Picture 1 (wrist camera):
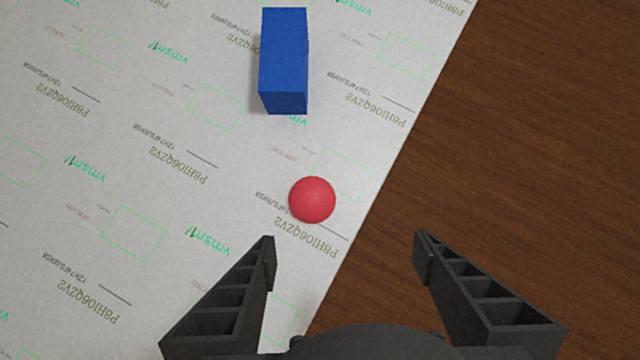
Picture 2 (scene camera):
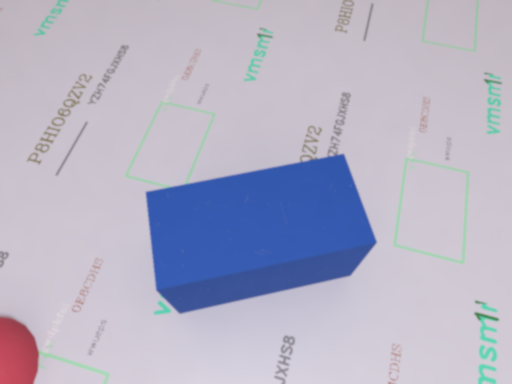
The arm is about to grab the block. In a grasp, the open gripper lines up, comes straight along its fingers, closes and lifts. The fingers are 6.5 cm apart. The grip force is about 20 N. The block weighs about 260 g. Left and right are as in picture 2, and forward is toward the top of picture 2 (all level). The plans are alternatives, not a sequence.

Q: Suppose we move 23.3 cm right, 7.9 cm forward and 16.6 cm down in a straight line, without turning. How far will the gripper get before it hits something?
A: About 22.8 cm

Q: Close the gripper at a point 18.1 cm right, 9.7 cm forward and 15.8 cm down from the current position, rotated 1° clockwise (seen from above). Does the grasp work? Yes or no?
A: Yes

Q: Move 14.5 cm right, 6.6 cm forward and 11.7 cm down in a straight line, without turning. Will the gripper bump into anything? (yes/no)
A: no

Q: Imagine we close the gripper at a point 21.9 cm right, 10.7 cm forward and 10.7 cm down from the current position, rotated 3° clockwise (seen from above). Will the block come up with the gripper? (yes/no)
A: no

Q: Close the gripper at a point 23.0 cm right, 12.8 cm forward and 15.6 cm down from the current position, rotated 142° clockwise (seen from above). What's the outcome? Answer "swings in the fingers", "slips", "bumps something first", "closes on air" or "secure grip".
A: slips

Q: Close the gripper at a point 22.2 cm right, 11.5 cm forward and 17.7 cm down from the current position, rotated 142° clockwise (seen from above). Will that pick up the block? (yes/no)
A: no

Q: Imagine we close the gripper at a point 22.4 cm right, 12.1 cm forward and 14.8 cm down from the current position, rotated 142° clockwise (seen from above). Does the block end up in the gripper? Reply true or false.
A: false

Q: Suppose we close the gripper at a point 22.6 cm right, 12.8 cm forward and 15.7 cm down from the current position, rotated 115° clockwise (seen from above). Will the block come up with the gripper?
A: No.

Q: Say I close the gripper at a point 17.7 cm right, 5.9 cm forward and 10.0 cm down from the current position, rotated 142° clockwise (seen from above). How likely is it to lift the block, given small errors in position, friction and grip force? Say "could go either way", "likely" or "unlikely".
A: unlikely

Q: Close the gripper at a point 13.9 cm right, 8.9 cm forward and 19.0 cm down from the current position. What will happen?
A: A finger hits the table on the way in.

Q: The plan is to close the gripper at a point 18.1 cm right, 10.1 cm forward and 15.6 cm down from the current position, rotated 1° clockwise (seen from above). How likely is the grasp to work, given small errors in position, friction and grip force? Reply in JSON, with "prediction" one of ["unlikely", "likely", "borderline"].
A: {"prediction": "likely"}
